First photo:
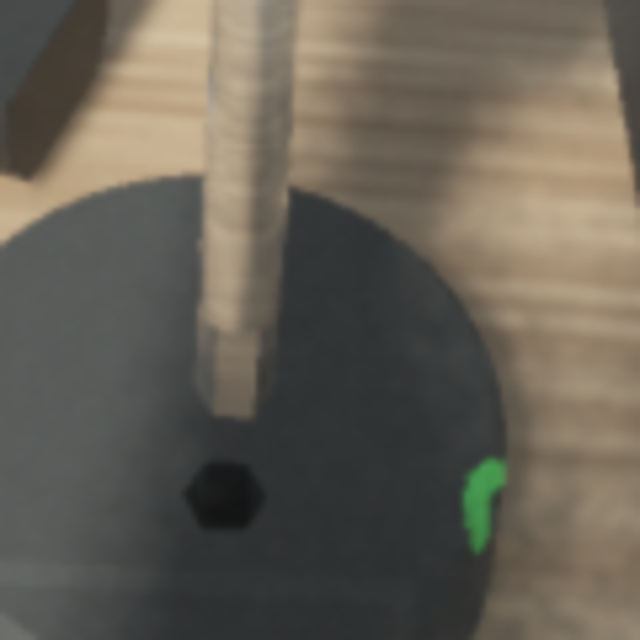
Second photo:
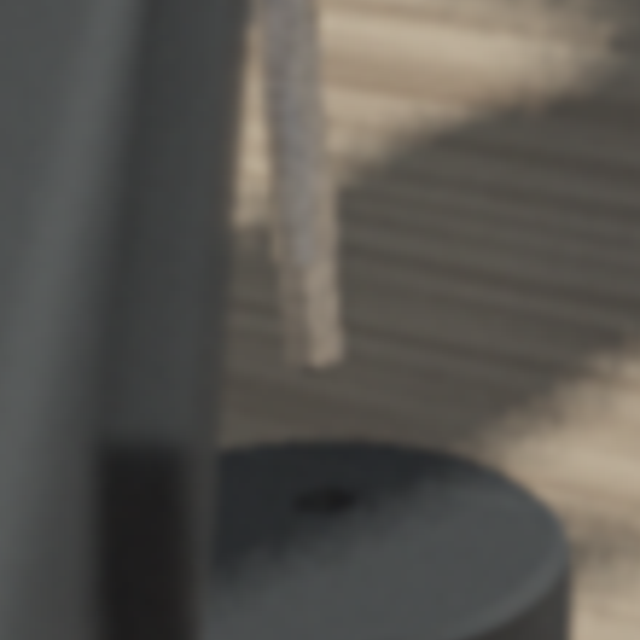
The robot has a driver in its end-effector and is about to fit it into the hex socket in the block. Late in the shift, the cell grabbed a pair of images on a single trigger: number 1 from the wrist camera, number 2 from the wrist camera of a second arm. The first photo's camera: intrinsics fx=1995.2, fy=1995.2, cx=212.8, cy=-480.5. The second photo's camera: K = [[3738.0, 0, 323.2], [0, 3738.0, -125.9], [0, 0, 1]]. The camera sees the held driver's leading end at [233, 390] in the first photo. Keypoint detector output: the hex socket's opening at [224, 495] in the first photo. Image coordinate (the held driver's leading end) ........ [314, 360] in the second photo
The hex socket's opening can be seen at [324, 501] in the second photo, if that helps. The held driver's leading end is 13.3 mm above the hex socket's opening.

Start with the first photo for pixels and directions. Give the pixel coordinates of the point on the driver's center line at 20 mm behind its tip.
[245, 201]
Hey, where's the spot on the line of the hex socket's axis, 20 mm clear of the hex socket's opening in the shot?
[227, 322]
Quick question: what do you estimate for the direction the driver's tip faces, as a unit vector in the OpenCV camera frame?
[-0.03, 0.87, 0.49]
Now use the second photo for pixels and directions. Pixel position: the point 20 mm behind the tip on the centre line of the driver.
[297, 147]
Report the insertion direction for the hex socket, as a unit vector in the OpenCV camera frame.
[0.05, 0.97, 0.23]
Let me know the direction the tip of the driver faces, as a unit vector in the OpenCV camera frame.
[0.08, 0.97, 0.21]
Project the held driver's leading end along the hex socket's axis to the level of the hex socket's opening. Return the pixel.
[322, 497]
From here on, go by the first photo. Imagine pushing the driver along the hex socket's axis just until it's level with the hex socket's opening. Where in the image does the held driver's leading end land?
[232, 502]
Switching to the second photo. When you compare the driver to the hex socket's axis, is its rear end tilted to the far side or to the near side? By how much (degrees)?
1° to the far side
